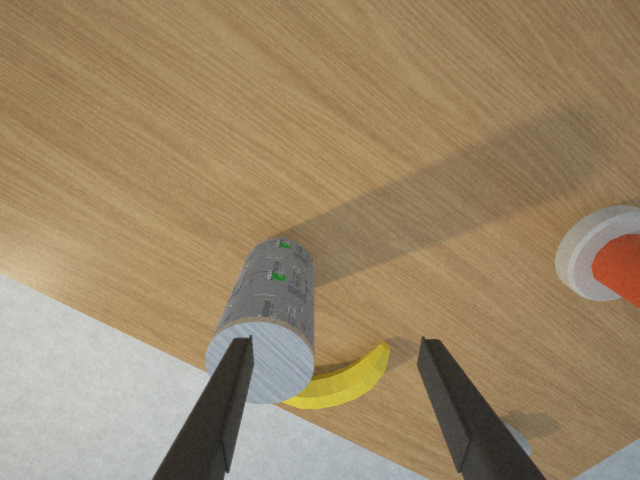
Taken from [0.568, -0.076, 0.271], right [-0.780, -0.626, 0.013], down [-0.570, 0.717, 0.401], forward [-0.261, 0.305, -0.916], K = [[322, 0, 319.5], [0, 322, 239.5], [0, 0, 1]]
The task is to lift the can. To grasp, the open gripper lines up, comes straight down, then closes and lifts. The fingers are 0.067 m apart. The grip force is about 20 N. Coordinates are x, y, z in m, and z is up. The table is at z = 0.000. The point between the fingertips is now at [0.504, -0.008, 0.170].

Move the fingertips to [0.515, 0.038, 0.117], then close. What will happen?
It slips out as the fingers close.
